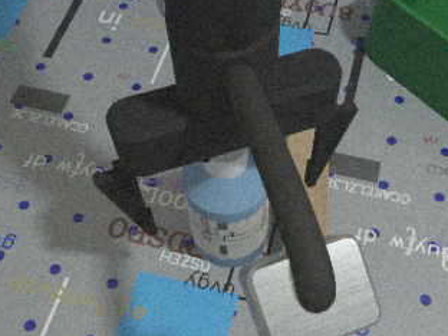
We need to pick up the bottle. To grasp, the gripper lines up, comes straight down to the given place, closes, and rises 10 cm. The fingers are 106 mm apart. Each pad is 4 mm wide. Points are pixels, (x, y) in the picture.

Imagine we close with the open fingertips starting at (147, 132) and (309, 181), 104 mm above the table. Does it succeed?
Yes
